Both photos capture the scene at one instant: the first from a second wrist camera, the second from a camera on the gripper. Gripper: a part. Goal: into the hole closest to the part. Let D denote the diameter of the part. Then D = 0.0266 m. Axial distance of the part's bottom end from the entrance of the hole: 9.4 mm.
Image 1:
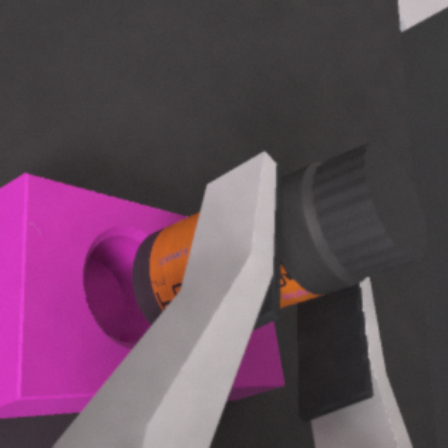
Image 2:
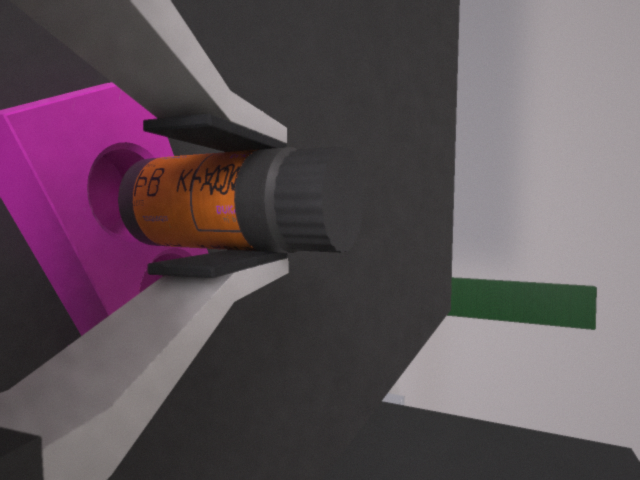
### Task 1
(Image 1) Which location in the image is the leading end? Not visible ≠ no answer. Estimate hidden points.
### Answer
(168, 284)
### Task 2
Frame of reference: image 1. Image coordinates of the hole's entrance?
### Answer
(134, 285)
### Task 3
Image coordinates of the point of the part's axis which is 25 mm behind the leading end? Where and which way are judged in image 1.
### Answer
(244, 255)
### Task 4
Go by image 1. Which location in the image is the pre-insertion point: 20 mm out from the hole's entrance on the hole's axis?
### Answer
(191, 259)
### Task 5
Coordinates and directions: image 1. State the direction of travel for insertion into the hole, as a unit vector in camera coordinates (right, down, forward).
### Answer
[-0.81, 0.43, 0.41]
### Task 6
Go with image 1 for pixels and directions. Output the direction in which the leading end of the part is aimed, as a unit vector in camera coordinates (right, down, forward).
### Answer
[-0.80, 0.40, 0.44]
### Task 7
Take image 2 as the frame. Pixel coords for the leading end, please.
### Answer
(151, 202)
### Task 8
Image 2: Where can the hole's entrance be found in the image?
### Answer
(132, 192)
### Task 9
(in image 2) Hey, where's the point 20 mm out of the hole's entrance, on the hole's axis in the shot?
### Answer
(181, 191)
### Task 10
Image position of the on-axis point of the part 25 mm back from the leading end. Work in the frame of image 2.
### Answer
(214, 201)
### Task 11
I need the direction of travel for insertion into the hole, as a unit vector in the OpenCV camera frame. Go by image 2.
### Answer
[-0.92, -0.03, 0.40]
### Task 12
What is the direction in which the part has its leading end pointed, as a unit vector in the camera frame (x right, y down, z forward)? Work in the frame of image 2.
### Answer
[-0.89, -0.03, 0.45]
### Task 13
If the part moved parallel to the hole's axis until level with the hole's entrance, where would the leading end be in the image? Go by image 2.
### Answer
(129, 202)
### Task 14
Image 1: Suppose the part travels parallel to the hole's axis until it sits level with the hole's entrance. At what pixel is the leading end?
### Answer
(141, 295)
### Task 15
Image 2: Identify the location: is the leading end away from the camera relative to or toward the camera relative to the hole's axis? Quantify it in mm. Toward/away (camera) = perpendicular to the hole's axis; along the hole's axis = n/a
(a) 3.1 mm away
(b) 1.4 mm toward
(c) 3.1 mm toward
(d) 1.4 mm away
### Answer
b
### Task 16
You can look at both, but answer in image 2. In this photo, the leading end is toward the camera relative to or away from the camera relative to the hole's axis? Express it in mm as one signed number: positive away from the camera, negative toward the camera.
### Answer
-1.4
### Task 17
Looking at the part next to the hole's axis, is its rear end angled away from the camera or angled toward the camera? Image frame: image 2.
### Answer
toward
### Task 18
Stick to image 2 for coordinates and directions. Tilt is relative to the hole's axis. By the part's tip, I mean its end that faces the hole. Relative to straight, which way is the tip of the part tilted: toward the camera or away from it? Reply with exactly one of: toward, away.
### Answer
away
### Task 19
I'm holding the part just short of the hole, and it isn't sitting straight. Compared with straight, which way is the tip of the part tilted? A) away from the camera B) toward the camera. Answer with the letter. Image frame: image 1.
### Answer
A
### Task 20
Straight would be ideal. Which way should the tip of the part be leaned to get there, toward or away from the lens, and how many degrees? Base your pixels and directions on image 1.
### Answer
Toward the lens, 2°
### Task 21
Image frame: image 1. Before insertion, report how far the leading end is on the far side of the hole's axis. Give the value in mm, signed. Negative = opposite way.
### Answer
+1.2
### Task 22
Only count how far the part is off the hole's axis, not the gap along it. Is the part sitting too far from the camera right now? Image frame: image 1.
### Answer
Yes
